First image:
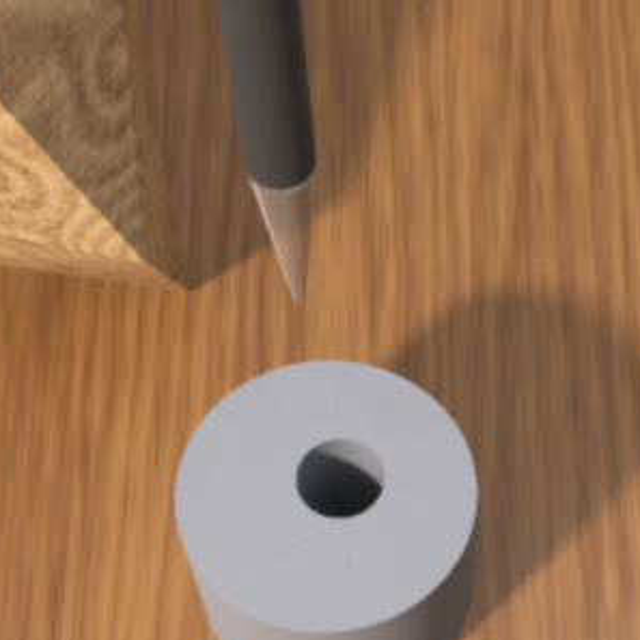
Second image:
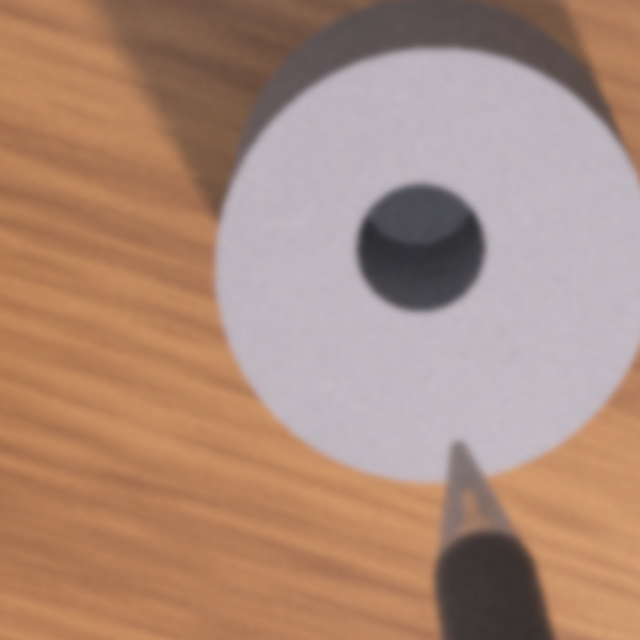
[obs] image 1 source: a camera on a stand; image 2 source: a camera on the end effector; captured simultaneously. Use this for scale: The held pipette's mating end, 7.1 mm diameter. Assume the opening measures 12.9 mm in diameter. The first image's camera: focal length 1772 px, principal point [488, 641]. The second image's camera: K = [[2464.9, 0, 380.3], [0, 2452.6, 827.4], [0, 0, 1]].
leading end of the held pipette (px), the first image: [299, 298]
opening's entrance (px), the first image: [340, 478]
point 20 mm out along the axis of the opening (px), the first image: [331, 412]
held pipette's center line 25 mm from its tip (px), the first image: [282, 175]
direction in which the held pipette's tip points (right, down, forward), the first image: [-0.03, 0.33, 0.94]
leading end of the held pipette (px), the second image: [458, 448]
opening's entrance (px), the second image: [420, 248]
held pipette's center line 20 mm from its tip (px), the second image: [477, 538]
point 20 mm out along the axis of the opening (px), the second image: [423, 304]
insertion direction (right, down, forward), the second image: [0.00, -0.47, 0.89]
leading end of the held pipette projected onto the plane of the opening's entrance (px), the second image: [444, 274]
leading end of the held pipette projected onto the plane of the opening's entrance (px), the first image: [328, 497]

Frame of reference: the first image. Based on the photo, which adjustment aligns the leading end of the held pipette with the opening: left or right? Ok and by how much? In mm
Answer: 2.1 mm right

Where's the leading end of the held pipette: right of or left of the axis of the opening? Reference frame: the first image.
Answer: left

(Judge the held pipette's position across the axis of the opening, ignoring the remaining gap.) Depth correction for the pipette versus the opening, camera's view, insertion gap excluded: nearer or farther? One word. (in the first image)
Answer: farther

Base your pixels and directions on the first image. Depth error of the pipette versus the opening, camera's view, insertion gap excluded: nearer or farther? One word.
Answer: nearer

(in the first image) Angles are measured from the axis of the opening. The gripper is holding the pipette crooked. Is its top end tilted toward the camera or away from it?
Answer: toward

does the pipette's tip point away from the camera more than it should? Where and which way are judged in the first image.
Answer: yes

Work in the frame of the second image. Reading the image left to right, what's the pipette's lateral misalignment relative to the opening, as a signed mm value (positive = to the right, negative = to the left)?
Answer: +2.4 mm

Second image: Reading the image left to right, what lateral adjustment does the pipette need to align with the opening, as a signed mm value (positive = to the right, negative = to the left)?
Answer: -2.4 mm
